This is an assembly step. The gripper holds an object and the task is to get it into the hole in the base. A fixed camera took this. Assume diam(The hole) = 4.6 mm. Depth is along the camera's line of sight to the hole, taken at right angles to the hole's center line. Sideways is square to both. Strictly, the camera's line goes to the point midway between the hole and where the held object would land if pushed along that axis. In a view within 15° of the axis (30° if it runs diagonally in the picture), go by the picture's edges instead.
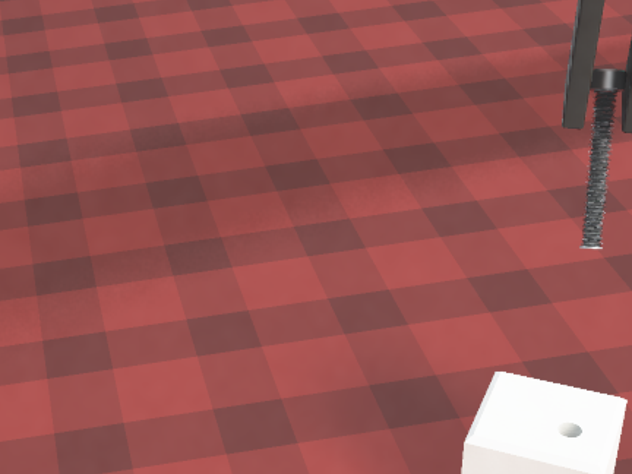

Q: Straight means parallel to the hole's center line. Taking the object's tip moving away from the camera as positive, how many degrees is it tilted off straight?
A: -31°
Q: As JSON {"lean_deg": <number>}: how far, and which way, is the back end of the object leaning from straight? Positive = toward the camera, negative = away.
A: {"lean_deg": -31}
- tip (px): [590, 248]
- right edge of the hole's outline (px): [582, 432]
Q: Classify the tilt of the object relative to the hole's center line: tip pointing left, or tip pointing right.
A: right
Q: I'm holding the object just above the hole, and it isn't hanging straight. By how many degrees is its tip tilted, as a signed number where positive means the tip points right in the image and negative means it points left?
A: 3°
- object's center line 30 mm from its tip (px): [607, 72]
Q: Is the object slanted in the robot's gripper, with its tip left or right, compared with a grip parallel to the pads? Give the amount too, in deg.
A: right, 2 degrees
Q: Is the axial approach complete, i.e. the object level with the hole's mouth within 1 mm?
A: no
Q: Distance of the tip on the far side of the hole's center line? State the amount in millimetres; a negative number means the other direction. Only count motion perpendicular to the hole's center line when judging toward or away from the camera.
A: -2.7
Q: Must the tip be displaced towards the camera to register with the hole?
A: no
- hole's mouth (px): [569, 430]
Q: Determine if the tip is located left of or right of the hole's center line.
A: left
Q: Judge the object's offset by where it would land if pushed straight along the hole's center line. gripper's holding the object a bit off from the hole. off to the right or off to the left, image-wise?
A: to the left
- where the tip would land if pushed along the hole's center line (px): [562, 437]
